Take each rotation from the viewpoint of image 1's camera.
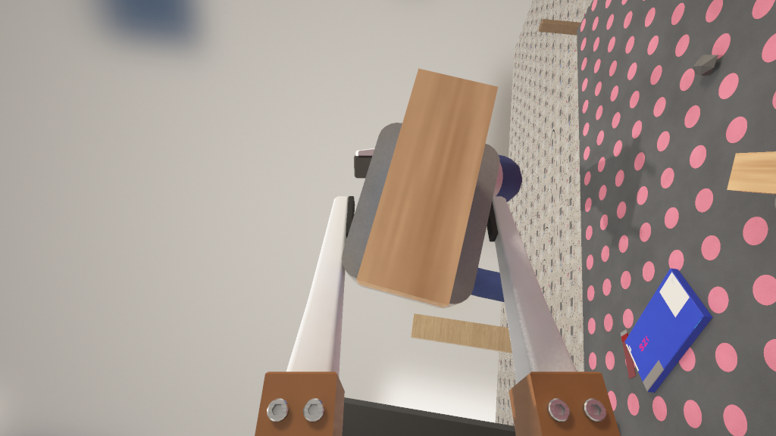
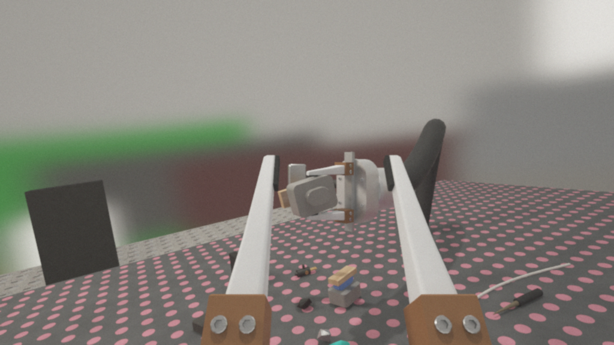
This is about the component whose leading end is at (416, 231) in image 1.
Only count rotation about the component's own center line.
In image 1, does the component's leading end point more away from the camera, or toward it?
away
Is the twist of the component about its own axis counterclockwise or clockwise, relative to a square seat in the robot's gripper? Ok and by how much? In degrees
clockwise, 15°
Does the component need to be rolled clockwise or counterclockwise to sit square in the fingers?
counterclockwise
